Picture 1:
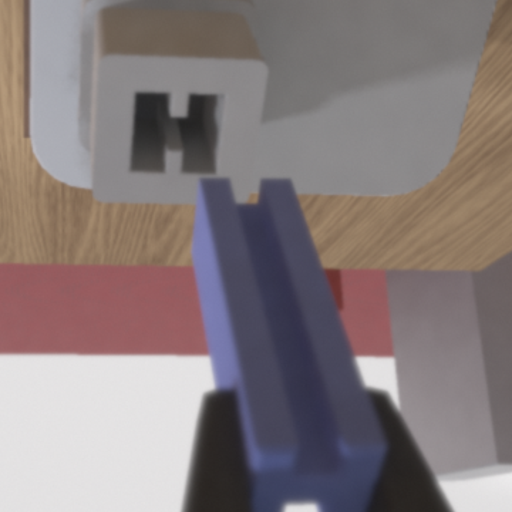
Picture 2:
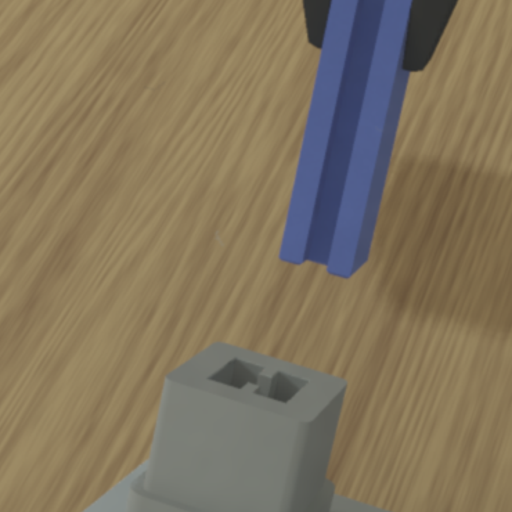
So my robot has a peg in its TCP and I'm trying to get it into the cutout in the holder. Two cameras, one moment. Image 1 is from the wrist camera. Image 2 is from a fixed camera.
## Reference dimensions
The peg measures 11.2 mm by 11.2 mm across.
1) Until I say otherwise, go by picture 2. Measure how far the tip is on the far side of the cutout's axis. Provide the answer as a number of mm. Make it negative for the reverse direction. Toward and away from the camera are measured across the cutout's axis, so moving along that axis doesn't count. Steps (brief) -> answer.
Picture 2: tip at (323, 262), cutout at (260, 379)
Picture 1: tip at (239, 213), cutout at (177, 134)
Let g be the gap along the axis, d the offset away from picture 2's camera, and s the offset to the right in picture 2
s ≈ 5.6 mm
In picture 2 it looks 19.4 mm out along the axis: 0.94 g + 0.34 d = 19.4
In picture 1 it looks 11.3 mm out along the axis: 0.47 g - 0.88 d + 0.02 s = 11.3
Solving: g = 21.2 mm, d = -1.4 mm
Answer: -1.4
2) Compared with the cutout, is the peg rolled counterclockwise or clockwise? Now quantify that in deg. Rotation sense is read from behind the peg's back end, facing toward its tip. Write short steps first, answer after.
Across its tip, its midline runs from (291, 253) to (355, 270)
Matched to the cutout, that would run from (292, 253) to (355, 271)
So it's rolled about 1° counterclockwise
Answer: counterclockwise, 1 degree
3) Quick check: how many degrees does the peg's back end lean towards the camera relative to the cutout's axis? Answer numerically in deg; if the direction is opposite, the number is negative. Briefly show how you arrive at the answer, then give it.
If it were straight, the peg would be seen about 76° from end-on
It's seen about 74° from end-on
Its back end leans 76 - 74 = 2° towards the camera, so its tip points away from the camera
Answer: 2
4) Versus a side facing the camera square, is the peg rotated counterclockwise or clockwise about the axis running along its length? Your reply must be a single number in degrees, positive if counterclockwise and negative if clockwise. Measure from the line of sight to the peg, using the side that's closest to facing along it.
-12
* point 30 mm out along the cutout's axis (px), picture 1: (202, 254)
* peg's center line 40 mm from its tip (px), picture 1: (306, 470)
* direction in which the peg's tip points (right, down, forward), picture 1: [-0.06, -0.56, 0.82]
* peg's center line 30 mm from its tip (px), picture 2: (365, 69)
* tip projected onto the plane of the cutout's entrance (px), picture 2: (294, 389)
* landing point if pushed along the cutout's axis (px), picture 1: (217, 134)
